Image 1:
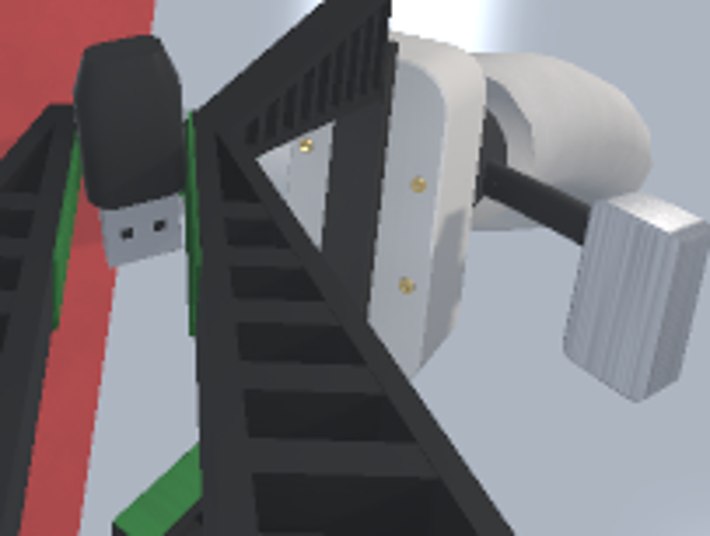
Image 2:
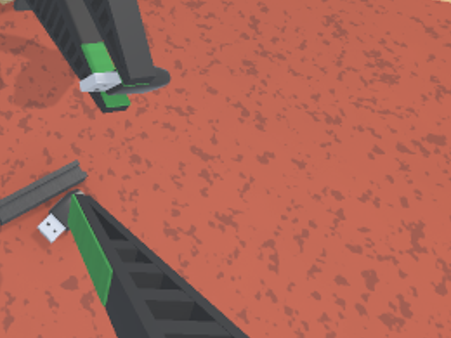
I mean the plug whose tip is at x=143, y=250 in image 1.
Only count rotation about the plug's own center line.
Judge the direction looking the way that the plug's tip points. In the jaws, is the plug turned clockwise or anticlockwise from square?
Anticlockwise
